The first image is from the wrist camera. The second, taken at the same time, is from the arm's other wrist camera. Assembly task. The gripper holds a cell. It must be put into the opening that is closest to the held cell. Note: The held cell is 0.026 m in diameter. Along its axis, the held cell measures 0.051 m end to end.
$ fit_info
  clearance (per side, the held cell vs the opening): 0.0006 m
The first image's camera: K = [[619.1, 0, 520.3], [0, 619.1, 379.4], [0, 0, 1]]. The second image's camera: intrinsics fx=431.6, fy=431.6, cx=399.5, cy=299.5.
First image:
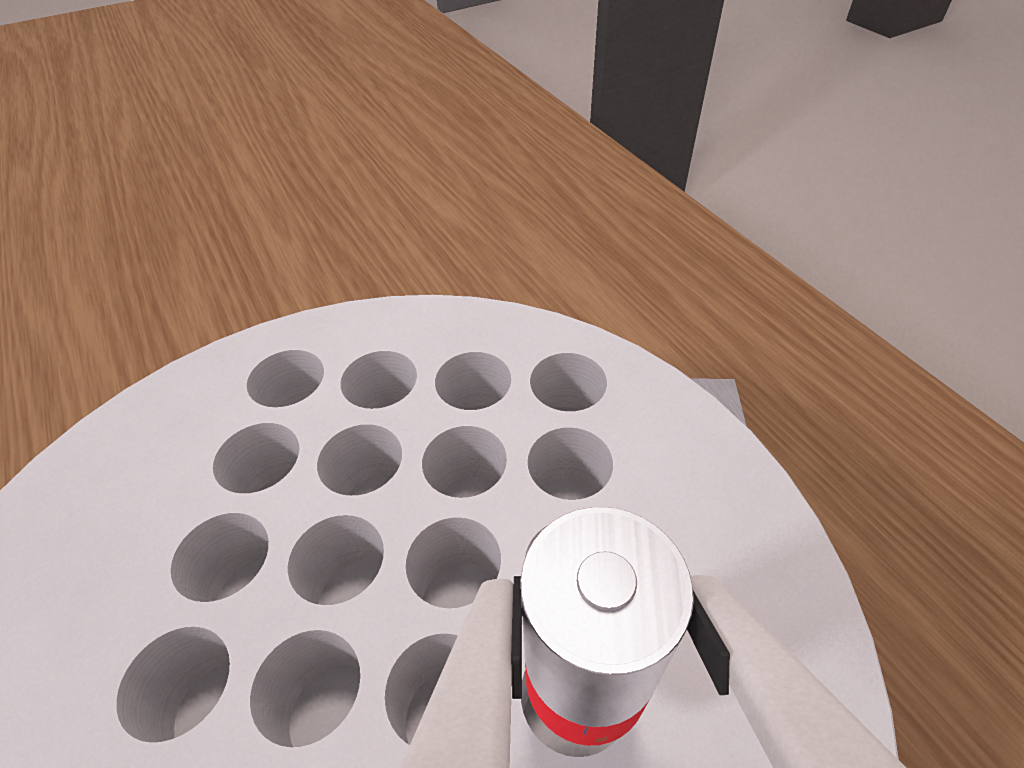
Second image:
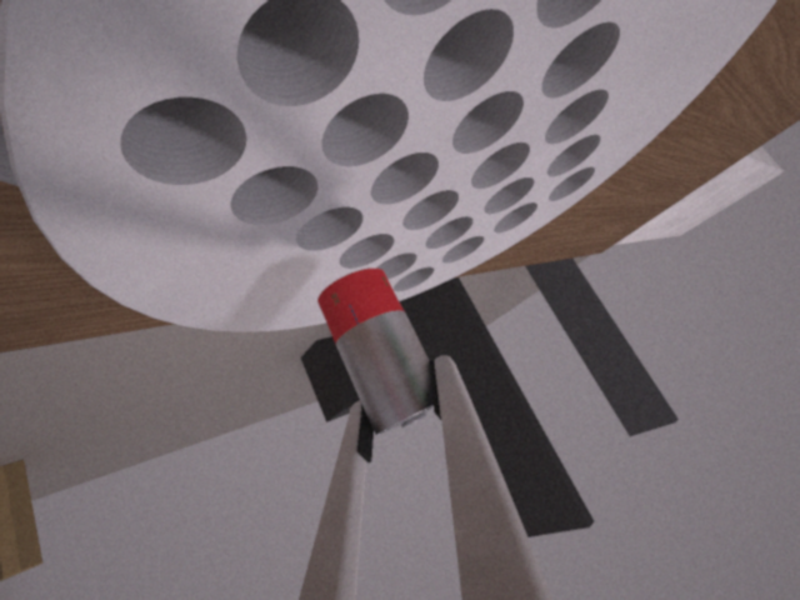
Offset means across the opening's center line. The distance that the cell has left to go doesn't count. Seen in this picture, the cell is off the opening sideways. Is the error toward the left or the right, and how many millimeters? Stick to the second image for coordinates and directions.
Toward the left, 2.0 mm

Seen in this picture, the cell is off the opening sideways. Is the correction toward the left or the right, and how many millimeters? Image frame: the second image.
Toward the right, 2.0 mm

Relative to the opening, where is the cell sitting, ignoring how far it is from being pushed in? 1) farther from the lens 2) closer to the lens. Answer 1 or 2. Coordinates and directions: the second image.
2

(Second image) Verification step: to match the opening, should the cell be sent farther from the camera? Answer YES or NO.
YES
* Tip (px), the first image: (586, 676)
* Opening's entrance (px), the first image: (575, 693)
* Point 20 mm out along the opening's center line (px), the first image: (579, 669)
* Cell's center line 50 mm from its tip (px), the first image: (606, 582)
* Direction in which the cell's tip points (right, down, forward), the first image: [0.02, 0.65, 0.76]
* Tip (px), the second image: (351, 287)
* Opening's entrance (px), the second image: (330, 230)
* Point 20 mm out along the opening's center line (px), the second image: (351, 274)
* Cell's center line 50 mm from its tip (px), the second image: (413, 418)
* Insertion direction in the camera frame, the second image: [-0.43, -0.86, 0.29]
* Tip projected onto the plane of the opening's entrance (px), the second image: (324, 229)
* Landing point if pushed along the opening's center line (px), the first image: (580, 705)

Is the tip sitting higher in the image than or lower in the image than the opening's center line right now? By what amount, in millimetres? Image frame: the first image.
Lower, 2.8 mm
